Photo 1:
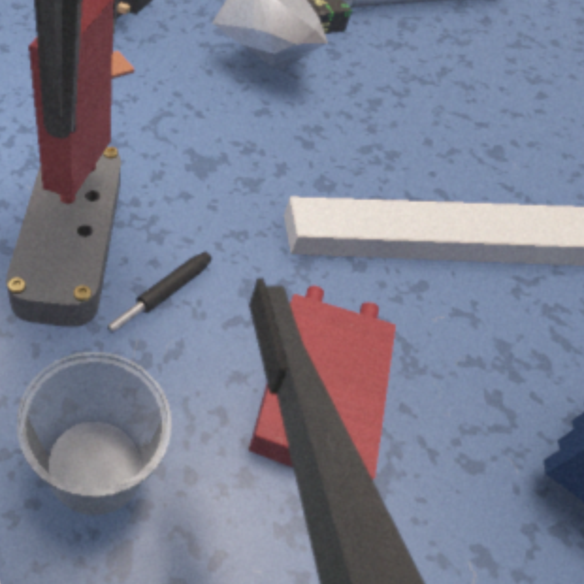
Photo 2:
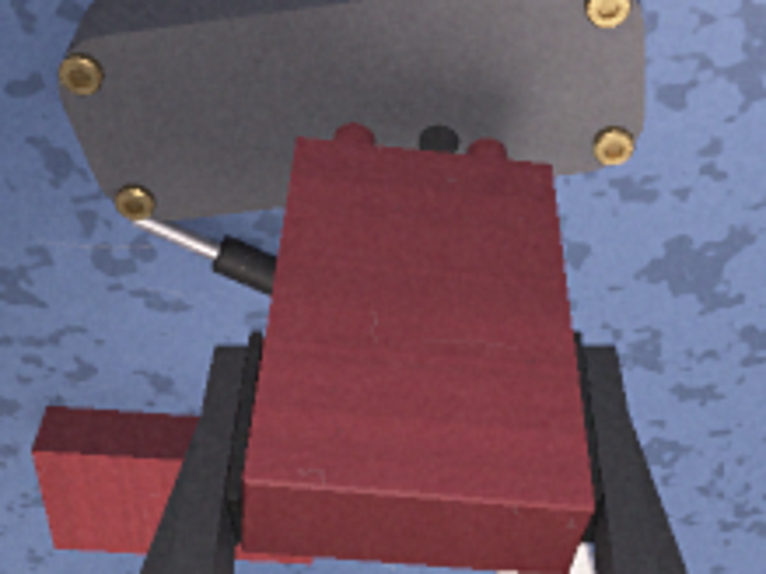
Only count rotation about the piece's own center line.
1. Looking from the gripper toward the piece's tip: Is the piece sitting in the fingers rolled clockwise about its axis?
Yes

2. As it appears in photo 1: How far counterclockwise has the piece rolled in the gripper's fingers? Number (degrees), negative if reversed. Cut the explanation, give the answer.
-7
